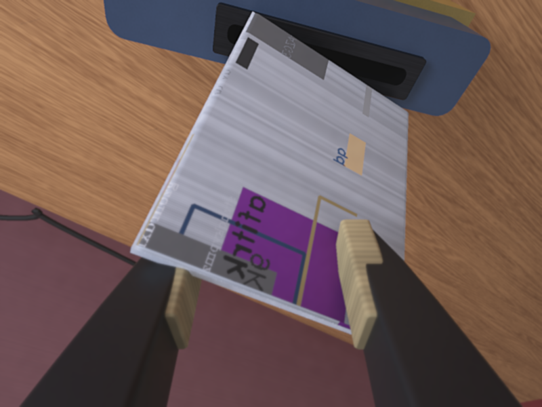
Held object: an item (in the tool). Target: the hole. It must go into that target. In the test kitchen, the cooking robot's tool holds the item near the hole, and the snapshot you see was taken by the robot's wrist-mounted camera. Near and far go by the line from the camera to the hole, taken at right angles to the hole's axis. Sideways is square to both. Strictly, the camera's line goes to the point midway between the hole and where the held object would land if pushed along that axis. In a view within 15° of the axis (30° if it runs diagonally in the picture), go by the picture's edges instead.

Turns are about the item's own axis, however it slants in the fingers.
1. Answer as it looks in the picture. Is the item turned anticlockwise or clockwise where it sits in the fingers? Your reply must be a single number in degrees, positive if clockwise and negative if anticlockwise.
26.2
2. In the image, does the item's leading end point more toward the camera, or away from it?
Away
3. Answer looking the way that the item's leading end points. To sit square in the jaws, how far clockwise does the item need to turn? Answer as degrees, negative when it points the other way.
-26.2
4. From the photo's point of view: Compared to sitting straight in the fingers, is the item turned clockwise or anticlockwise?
Clockwise
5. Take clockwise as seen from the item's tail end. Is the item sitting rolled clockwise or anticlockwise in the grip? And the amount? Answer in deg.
Clockwise, 26.2 degrees
